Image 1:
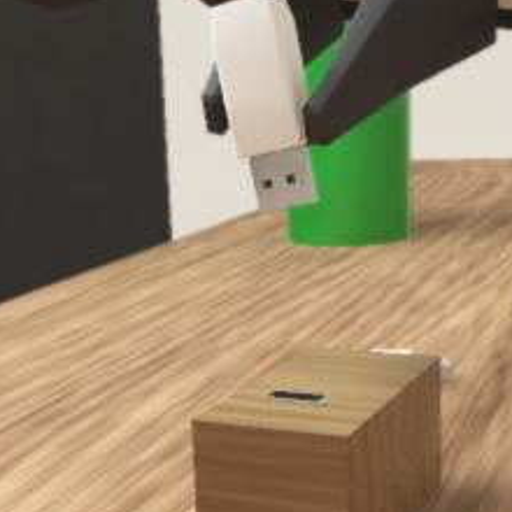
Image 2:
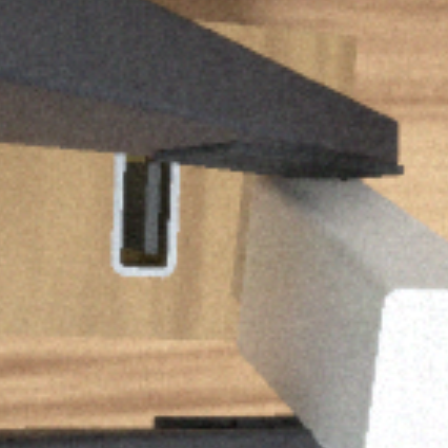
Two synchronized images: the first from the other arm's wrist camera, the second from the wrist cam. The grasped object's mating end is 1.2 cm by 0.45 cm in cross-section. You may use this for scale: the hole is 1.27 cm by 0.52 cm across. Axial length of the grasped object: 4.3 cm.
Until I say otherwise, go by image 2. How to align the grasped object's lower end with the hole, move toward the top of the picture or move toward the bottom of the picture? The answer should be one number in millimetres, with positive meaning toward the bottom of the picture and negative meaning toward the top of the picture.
-0.3

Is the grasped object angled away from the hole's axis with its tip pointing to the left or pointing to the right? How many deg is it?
1.4 degrees right

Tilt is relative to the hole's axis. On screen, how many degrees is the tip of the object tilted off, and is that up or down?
10.9°, up

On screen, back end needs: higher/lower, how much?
Higher, 10.9°

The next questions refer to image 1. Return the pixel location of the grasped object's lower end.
(288, 207)

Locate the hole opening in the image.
(295, 396)

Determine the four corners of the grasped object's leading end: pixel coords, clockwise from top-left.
(259, 213), (268, 210), (318, 200), (310, 202)

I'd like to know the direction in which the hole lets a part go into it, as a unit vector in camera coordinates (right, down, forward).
[0.06, 0.97, 0.24]

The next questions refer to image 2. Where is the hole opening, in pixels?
(146, 208)

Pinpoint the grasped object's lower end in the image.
(261, 231)

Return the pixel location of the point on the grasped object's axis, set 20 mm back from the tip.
(329, 292)

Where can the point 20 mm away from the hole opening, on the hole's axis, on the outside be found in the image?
(195, 217)

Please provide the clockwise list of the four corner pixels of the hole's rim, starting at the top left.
(124, 147), (172, 150), (167, 268), (119, 266)

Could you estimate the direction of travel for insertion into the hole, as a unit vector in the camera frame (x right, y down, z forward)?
[-0.42, -0.13, 0.90]

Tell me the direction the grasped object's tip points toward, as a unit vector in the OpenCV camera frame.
[-0.39, -0.31, 0.87]

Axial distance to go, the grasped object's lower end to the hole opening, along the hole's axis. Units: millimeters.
41.8 mm

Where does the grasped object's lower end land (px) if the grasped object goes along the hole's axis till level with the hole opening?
(146, 211)

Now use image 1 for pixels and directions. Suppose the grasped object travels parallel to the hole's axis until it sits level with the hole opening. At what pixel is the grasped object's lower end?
(294, 395)
